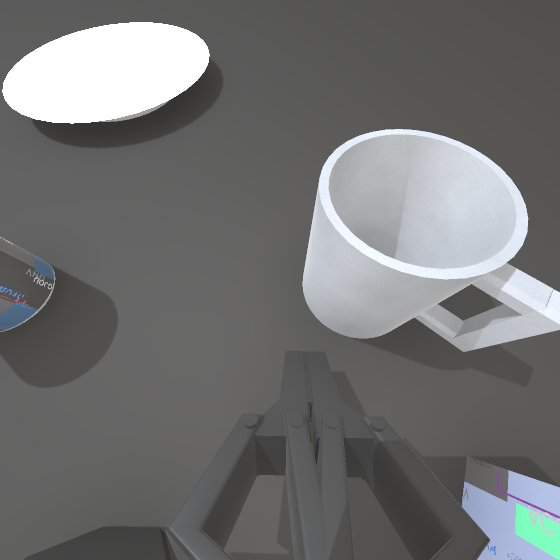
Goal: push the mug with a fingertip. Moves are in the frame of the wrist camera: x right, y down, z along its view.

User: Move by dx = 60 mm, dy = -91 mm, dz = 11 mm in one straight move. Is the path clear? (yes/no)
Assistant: no

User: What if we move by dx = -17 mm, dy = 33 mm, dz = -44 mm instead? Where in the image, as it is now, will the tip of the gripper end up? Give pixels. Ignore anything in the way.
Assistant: [262, 530]
